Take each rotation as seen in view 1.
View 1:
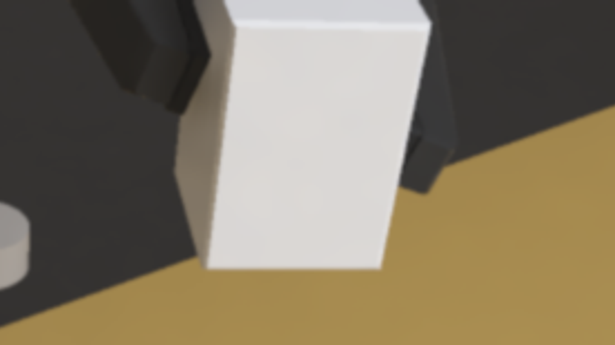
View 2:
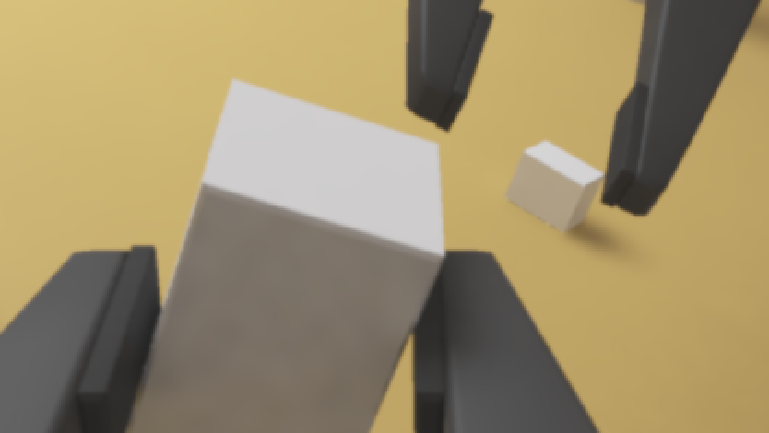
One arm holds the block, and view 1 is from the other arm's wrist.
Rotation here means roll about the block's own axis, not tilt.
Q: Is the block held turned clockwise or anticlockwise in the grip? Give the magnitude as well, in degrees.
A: anticlockwise, 19 degrees
